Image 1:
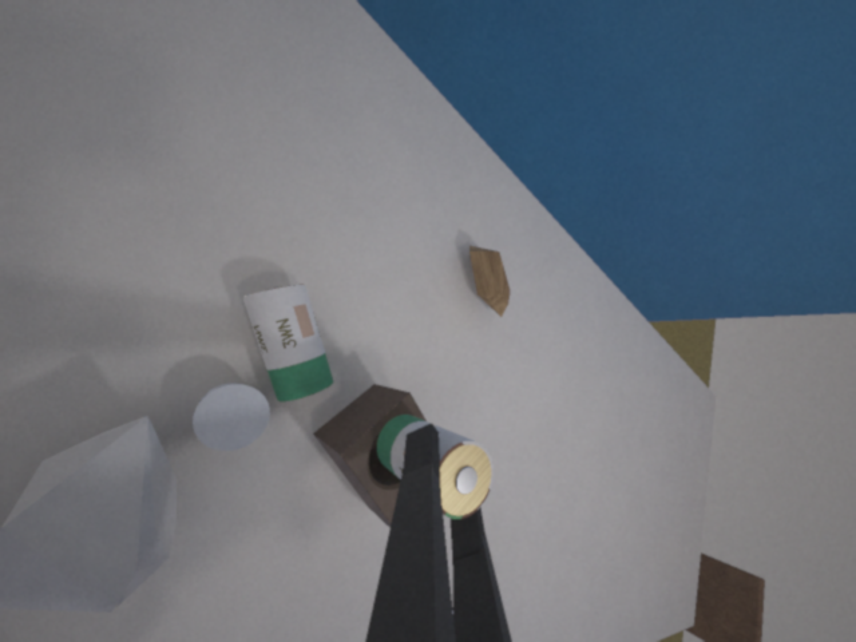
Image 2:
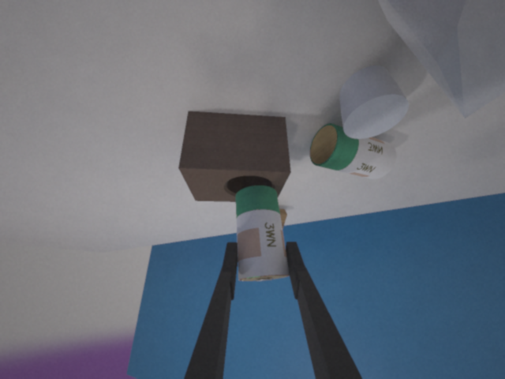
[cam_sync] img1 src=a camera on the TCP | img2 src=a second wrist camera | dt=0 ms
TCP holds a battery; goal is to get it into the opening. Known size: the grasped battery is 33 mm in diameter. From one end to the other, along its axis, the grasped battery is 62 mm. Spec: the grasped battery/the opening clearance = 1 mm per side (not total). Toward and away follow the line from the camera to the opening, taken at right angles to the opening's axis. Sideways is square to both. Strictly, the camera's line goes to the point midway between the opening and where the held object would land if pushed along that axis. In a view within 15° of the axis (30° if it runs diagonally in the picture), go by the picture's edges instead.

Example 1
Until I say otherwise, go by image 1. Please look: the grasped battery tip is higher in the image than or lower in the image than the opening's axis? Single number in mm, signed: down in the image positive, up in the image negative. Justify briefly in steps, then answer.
Tip at [402, 442], opening at [396, 456]
Gap along the axis ≈ 3.1 mm
Pushed straight in, it lands at [400, 441]
Its miss has a component of 15.0 px up in the image
Scale that way ≈ 1.76 px/mm
Offset = 15.0 / 1.76 = 8.5 mm
Answer: -8.5
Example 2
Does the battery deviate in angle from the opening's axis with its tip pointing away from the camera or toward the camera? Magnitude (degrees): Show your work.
If it were straight, the battery would be seen about 36° from end-on
It's seen about 31° from end-on
Its tail end leans 36 - 31 = 5° toward the camera, so its tip points away from the camera
Answer: away, 5°
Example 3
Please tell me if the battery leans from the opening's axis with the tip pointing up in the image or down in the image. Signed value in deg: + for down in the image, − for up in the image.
-2
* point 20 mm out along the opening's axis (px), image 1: [415, 466]
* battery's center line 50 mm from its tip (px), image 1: [450, 470]
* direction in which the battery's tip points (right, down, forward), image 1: [-0.52, 0.01, 0.86]
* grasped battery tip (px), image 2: [256, 195]
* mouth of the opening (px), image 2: [249, 188]
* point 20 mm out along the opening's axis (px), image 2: [249, 213]
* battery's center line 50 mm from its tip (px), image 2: [262, 261]
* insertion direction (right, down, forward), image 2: [-0.01, -0.92, 0.39]
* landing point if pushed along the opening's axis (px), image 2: [256, 192]
